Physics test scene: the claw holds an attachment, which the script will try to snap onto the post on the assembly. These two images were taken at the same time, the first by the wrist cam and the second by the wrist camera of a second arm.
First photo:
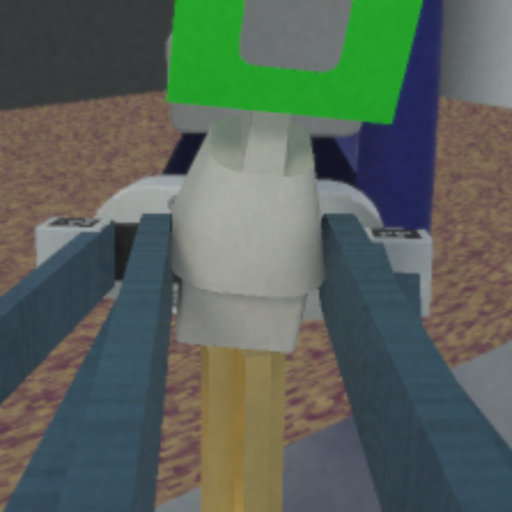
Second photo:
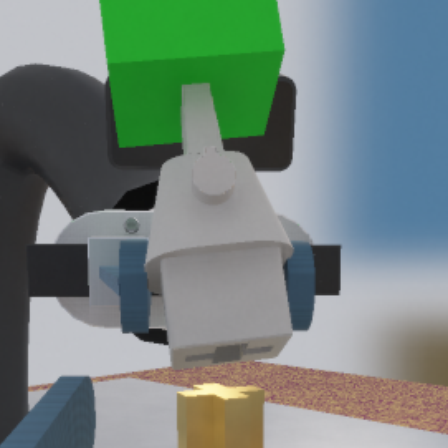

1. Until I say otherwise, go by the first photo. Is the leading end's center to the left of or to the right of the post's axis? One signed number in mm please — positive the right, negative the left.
-1.4

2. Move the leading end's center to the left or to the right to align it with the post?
Right

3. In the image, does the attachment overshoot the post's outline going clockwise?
Yes.

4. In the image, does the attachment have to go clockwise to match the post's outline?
No.

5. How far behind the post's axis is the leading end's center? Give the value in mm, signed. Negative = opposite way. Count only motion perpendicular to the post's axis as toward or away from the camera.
-1.1

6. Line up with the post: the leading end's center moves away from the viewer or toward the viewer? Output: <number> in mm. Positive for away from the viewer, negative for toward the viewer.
1.1

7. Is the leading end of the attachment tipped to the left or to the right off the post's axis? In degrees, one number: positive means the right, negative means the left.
-7

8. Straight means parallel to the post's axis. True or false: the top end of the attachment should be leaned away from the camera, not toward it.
True

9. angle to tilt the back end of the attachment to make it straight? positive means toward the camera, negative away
-18°
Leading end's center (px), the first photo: [234, 308]
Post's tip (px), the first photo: [243, 339]
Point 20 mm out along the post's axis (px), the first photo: [245, 222]
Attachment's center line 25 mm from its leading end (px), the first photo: [255, 178]
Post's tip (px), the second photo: [220, 390]
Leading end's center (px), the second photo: [229, 353]
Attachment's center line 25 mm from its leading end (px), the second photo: [208, 206]
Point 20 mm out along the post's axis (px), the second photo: [220, 264]
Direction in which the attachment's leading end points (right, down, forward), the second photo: [0.14, 0.98, -0.16]
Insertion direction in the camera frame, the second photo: [0.00, 0.99, 0.15]
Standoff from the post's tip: 5.8 mm
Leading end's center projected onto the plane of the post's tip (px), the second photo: [229, 389]
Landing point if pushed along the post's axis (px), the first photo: [234, 341]

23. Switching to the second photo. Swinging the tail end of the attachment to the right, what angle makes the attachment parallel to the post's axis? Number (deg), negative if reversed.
7

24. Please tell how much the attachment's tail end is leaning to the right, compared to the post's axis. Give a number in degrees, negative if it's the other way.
-7
